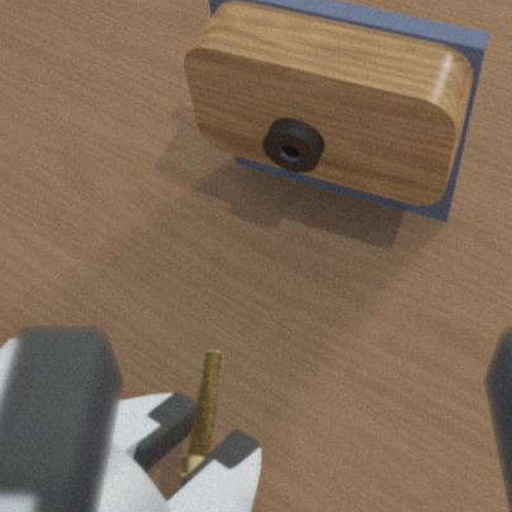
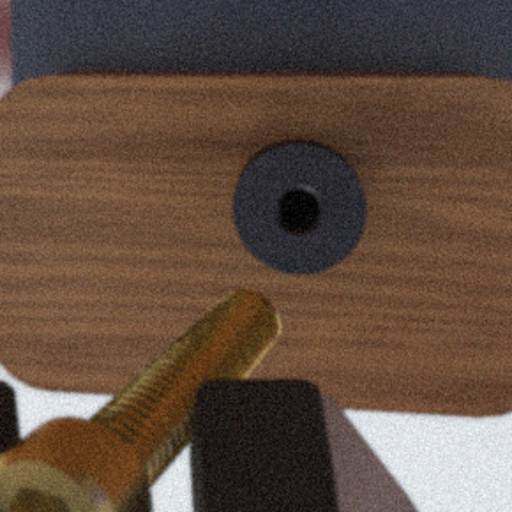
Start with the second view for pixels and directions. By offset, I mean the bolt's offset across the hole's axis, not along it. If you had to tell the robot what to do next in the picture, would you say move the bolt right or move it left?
I'd say move it right.

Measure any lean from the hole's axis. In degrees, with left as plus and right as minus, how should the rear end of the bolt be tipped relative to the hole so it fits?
-17°

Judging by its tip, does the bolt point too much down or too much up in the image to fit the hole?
up

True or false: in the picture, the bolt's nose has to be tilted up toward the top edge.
False

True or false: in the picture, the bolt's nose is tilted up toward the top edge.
True

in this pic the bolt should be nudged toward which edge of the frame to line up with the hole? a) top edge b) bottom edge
b

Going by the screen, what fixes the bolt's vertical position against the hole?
Bring it lower

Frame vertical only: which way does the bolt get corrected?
Toward the bottom
